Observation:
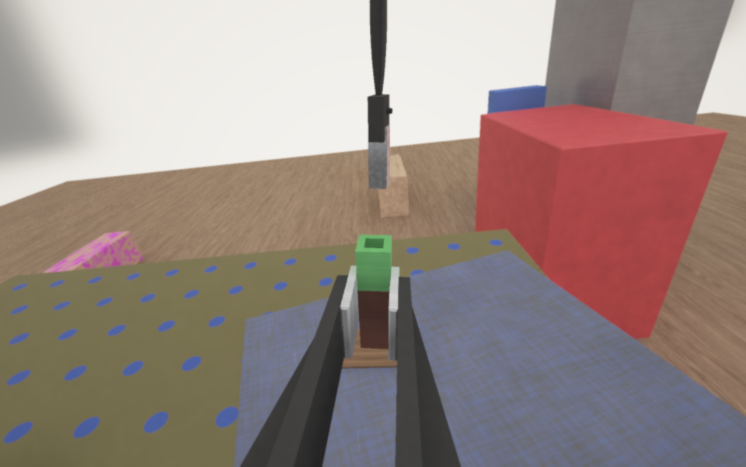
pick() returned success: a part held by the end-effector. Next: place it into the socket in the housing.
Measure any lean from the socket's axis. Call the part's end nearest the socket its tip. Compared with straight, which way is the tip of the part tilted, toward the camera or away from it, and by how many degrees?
Toward the camera, 2°
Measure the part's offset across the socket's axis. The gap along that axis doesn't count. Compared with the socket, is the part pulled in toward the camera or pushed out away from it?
Pushed out
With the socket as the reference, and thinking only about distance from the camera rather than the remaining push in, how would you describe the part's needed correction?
Closer to the camera
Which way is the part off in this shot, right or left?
It's off to the right.
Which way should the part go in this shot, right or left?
It should go left.
